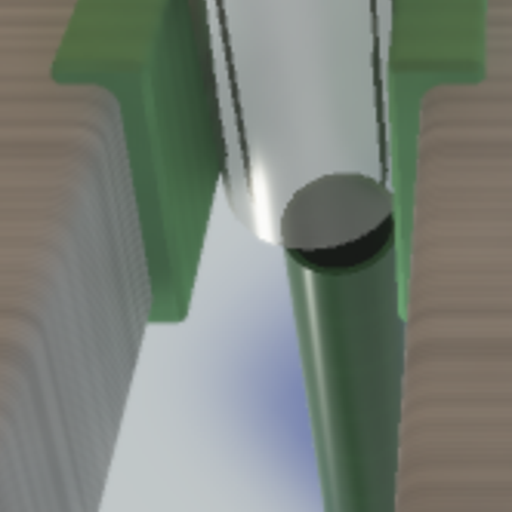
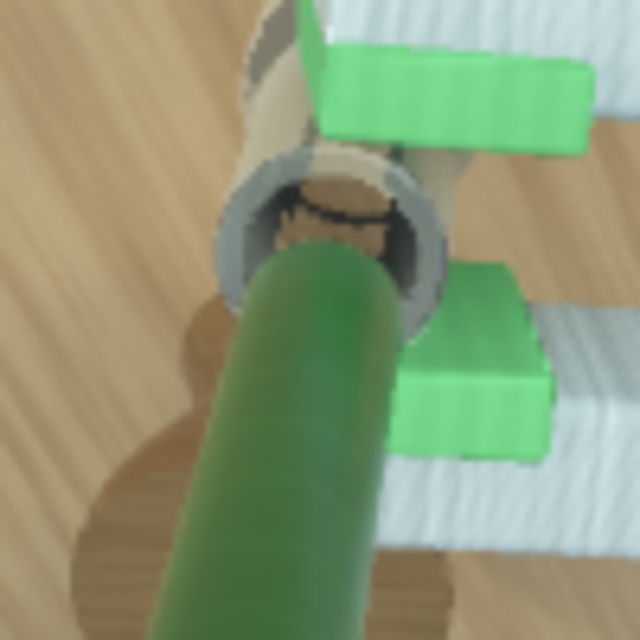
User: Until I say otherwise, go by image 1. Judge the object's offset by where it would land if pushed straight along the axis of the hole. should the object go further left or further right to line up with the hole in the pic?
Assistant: further left

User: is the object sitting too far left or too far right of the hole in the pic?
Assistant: too far right
